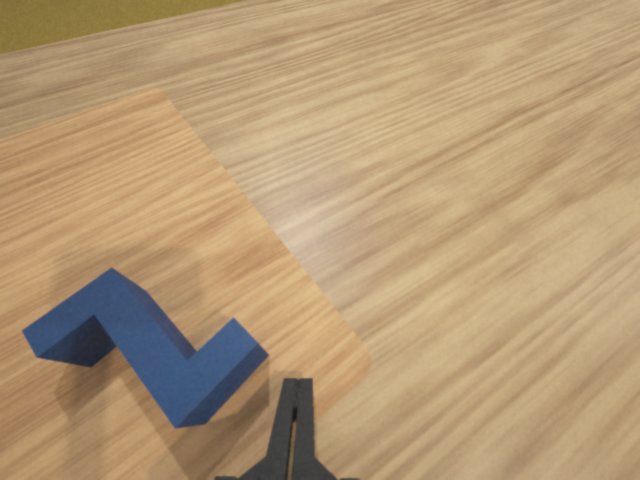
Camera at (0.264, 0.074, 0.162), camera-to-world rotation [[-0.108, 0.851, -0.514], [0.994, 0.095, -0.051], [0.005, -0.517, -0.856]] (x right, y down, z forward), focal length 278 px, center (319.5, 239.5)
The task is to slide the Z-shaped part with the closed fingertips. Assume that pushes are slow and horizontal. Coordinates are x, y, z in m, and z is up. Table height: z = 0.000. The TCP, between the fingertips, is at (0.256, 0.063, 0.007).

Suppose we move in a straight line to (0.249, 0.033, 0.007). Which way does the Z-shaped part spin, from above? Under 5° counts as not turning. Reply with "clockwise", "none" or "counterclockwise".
none

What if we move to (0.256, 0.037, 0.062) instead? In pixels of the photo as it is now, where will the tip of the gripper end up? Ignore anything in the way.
(210, 364)
